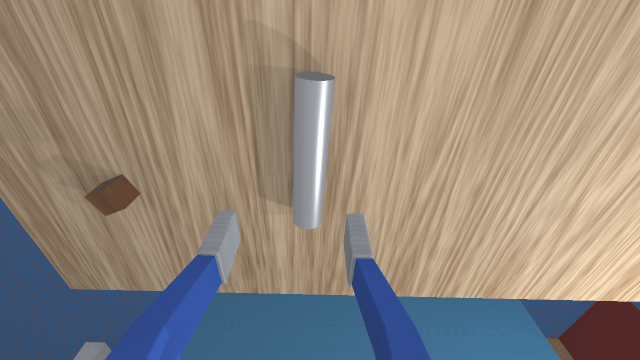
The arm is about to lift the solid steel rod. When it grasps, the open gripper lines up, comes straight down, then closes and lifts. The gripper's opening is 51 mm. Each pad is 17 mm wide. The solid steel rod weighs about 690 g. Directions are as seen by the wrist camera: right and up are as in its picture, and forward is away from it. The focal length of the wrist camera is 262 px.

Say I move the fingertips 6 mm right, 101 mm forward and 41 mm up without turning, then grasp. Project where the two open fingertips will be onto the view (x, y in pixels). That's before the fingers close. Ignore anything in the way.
(281, 157) and (340, 159)

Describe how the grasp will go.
It's held firmly, and lifts cleanly.

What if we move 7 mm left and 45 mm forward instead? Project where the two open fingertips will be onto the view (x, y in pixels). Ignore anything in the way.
(250, 213) and (328, 215)

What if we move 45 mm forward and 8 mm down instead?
(260, 226) and (338, 228)
